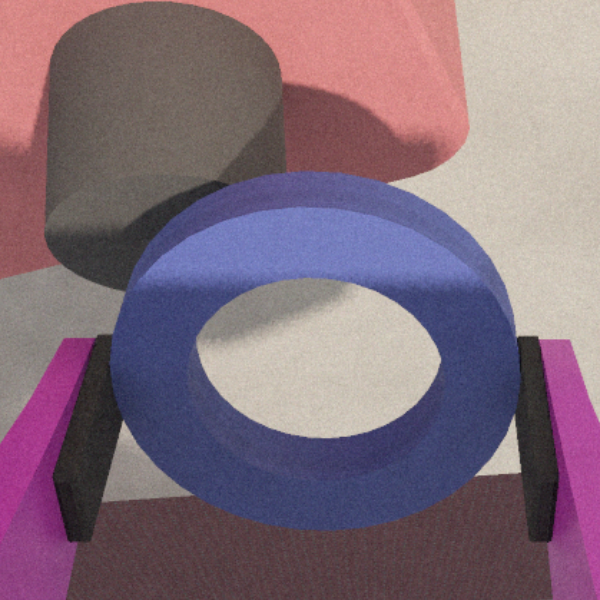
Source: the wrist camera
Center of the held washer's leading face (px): (320, 344)
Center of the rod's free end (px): (169, 240)
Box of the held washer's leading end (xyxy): [124, 169, 514, 487]
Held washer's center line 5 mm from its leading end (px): (317, 375)
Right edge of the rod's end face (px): (289, 239)
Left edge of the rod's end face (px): (46, 242)
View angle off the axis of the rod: 60 deg
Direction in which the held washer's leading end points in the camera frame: [-0.01, -0.64, 0.77]
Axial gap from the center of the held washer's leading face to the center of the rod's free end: 11 mm
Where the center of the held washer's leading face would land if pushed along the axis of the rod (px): (314, 252)

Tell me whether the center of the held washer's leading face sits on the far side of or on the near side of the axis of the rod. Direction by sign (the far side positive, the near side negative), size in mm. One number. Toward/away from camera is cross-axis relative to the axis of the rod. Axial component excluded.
3

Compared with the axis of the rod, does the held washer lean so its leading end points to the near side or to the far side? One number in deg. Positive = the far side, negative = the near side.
28

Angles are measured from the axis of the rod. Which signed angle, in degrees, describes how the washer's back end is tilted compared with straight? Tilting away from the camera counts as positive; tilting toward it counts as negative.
-28°

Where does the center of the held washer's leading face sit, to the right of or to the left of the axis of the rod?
Right

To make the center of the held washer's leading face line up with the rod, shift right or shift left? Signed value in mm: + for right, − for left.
-14

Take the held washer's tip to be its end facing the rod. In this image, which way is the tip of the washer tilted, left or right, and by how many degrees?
Right, 7 degrees
